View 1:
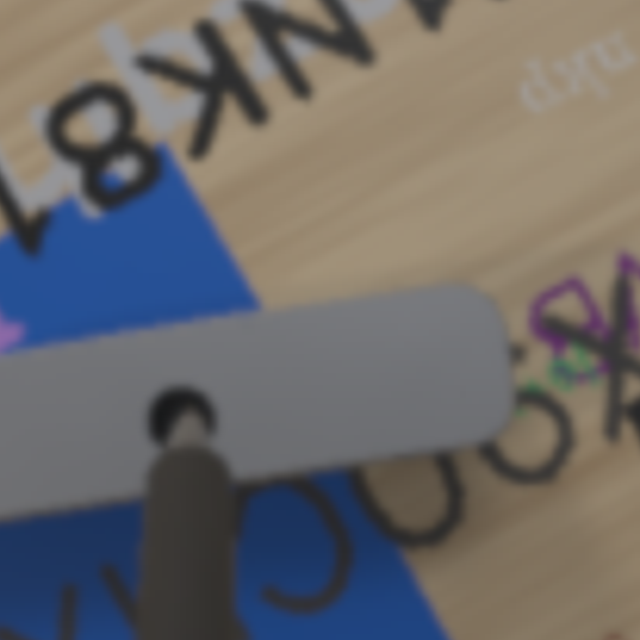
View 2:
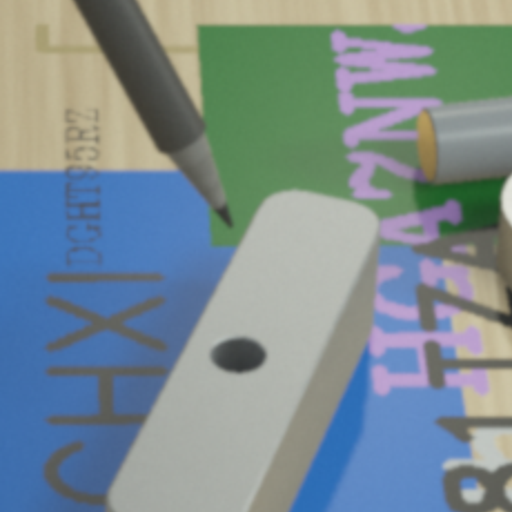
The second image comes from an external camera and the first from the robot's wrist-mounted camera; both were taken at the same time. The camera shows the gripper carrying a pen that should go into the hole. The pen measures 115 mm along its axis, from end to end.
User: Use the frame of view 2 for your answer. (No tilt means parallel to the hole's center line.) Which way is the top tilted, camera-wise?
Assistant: Away from the camera.
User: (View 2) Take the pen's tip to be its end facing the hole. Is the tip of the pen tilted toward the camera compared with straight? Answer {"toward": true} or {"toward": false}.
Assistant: {"toward": true}
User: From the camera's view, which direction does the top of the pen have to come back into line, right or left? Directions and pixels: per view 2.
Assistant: Right
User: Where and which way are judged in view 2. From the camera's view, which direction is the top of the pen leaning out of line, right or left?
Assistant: Left
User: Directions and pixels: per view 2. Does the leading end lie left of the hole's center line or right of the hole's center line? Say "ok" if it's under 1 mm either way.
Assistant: Left
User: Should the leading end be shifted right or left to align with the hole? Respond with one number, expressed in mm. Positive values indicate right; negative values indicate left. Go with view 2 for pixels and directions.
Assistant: 2.4
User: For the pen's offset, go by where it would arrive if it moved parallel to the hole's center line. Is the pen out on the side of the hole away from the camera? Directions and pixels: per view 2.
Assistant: No
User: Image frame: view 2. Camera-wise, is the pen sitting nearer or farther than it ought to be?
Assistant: nearer
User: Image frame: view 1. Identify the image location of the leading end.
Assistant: (191, 407)
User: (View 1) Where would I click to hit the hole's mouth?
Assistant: (181, 421)
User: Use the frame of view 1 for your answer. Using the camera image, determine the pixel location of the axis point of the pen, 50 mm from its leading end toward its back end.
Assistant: (186, 604)
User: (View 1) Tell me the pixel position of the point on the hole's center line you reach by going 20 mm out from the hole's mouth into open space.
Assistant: (166, 414)
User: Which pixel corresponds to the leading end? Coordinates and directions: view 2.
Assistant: (231, 226)
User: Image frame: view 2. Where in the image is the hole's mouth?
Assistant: (238, 354)
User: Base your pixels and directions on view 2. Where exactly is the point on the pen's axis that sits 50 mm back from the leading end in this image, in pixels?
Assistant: (116, 20)
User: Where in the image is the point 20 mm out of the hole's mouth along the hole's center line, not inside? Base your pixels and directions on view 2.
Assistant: (241, 279)
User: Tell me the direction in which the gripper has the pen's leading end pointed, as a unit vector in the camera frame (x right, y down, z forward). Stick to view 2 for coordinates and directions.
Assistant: [0.44, 0.76, 0.47]
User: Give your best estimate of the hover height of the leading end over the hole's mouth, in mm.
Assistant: 37.6 mm
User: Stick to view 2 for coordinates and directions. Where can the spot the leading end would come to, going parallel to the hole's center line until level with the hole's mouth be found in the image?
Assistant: (225, 370)
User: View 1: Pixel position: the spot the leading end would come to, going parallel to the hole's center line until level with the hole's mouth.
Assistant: (215, 420)
